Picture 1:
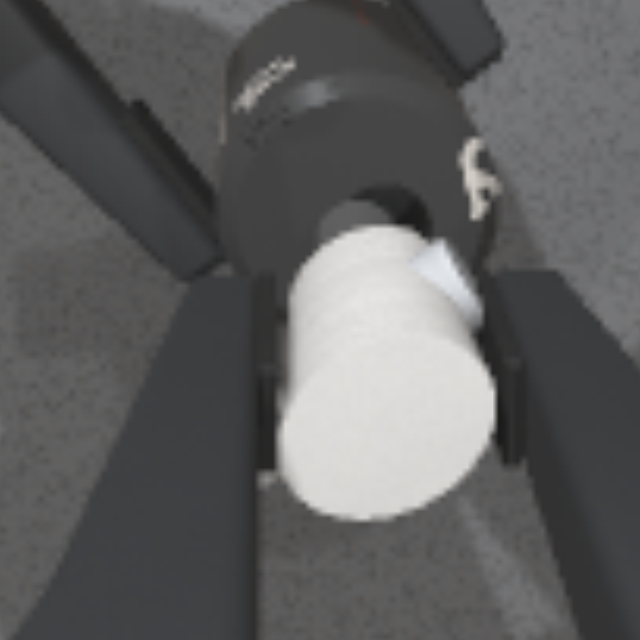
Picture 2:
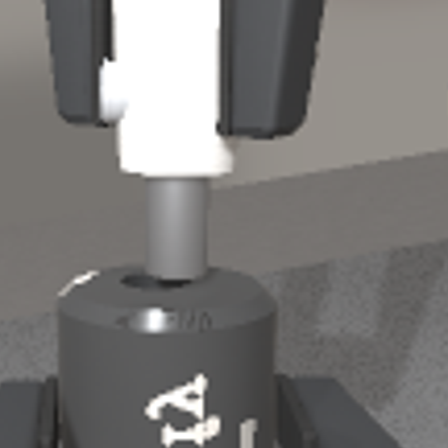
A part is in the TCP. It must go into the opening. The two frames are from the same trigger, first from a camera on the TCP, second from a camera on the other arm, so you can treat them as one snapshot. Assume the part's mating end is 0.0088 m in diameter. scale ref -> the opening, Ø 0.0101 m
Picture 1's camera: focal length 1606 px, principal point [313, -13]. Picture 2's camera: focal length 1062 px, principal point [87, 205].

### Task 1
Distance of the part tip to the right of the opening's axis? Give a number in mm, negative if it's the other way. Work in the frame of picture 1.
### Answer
-3

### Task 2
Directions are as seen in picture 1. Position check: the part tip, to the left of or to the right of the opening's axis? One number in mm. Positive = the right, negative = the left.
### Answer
-3
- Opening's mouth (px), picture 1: [385, 229]
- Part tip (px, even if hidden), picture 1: [356, 237]
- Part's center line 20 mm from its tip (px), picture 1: [368, 312]
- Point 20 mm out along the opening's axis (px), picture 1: [404, 302]
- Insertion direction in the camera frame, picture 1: [-0.05, -0.20, 0.98]
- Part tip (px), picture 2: [176, 272]
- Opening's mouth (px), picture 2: [156, 280]
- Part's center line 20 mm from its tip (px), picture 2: [178, 134]
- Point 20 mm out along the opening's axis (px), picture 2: [155, 144]
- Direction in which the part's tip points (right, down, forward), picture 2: [0.00, 0.98, 0.19]
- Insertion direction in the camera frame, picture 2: [0.02, 0.98, 0.18]
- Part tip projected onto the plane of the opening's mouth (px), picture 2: [176, 283]
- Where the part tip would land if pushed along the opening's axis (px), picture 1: [355, 232]
